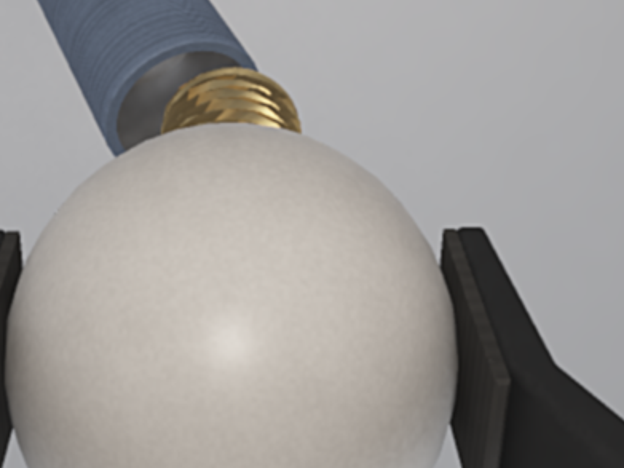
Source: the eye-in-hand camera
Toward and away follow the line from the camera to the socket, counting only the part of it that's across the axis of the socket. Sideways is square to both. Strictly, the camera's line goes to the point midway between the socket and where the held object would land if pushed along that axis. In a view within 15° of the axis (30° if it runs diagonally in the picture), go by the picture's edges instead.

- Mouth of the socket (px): (185, 109)
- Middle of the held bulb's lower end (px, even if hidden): (232, 127)
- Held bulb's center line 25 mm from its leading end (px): (232, 200)
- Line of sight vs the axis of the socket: 45°
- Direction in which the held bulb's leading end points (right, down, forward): [-0.02, -0.39, 0.92]
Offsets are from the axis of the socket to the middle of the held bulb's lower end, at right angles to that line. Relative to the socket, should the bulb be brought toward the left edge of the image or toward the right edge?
It should be brought toward the left edge.
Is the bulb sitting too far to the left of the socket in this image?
No
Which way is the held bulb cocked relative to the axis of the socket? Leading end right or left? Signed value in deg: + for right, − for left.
15
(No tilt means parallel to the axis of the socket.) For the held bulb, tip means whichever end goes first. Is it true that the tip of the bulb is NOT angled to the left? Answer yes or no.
yes
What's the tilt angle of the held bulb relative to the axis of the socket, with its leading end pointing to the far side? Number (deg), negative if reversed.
23
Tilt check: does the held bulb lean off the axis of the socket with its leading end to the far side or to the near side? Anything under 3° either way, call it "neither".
Far side
